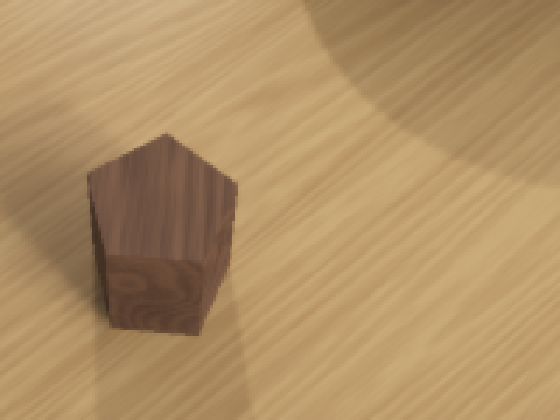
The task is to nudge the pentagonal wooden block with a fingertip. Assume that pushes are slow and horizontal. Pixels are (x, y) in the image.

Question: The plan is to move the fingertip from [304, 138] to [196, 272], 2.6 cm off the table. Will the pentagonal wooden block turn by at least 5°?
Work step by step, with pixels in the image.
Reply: In the image, it goes mostly down.
The center of mass is at [159, 241]. Projected to the push's height, it's at [159, 226].
The push's line passes right of the center of mass.
Pushing down, right of the center of mass, turns it clockwise.
Answer: Yes
